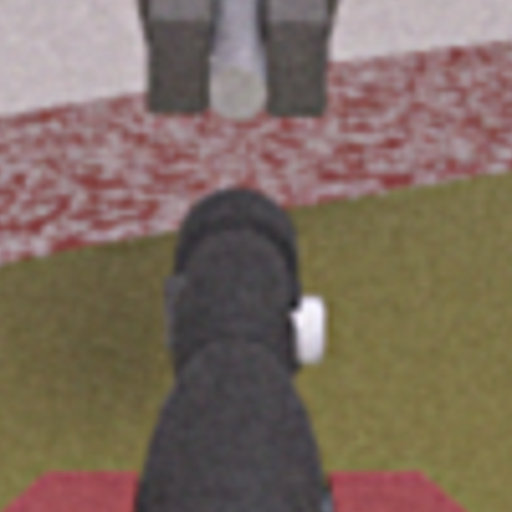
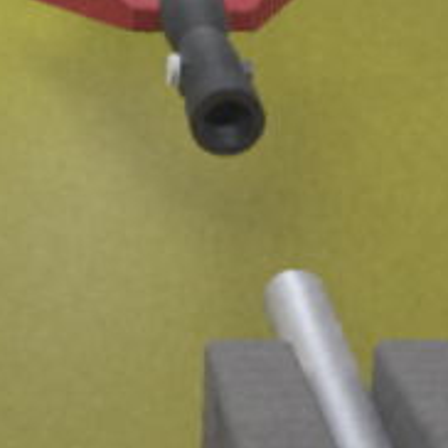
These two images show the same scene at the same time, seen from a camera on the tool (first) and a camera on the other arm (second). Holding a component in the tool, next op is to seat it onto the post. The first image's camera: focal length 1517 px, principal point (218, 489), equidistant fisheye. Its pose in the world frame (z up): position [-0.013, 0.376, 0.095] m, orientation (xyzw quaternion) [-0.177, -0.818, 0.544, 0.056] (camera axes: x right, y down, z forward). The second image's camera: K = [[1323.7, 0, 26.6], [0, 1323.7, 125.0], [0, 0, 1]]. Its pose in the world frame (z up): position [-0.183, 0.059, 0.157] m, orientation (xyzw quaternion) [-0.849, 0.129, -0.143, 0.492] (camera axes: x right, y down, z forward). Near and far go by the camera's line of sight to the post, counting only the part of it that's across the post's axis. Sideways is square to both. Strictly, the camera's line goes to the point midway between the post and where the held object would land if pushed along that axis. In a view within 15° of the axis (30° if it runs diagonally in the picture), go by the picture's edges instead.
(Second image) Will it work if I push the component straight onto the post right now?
Yes. It's lined up and straight, so slide it straight on.
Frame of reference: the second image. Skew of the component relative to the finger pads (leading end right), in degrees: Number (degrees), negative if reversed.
0
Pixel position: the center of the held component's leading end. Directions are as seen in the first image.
(237, 244)
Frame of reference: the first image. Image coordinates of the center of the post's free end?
(237, 93)
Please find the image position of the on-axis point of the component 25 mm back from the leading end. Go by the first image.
(235, 334)
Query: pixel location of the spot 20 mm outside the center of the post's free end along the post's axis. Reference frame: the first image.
(237, 134)
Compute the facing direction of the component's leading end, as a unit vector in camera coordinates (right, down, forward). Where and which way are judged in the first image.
[0.02, -0.48, 0.88]
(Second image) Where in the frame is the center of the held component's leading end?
(227, 123)
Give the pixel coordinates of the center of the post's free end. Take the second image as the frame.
(293, 298)
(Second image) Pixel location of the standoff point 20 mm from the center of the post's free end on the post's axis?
(267, 228)
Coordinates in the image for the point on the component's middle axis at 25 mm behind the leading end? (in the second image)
(210, 69)
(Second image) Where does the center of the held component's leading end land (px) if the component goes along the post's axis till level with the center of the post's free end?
(294, 298)
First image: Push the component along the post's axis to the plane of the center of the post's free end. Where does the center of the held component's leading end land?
(237, 93)
